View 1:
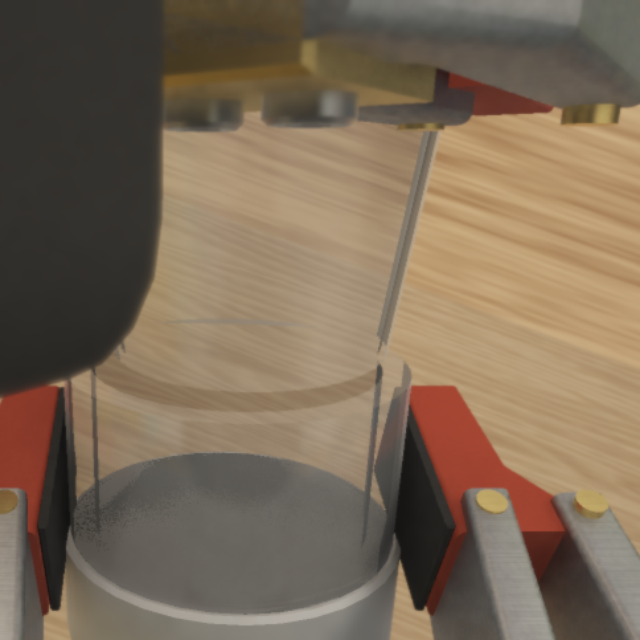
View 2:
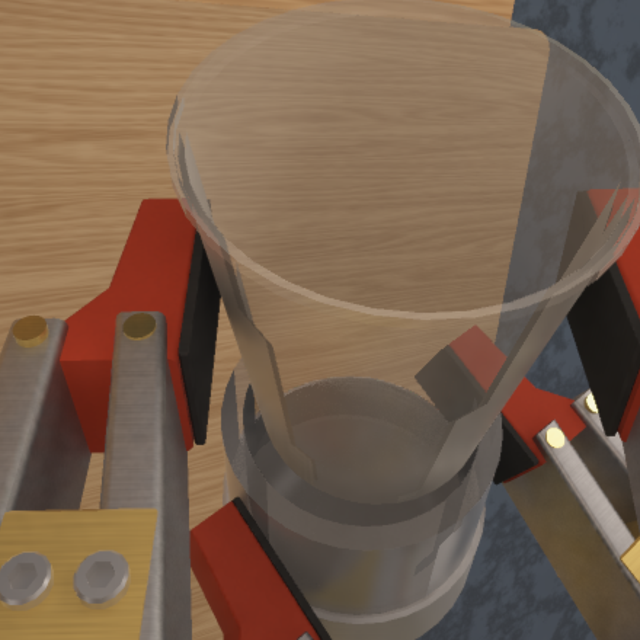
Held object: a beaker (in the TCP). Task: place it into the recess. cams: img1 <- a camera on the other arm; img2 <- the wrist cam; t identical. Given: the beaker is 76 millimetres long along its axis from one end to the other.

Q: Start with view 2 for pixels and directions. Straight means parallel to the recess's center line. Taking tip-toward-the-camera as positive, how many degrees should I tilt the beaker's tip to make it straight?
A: 2.3 degrees

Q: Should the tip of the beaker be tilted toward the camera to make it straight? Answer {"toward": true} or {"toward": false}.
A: {"toward": true}

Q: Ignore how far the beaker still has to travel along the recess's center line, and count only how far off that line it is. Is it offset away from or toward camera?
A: Away

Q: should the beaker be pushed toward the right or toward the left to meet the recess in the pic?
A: toward the left
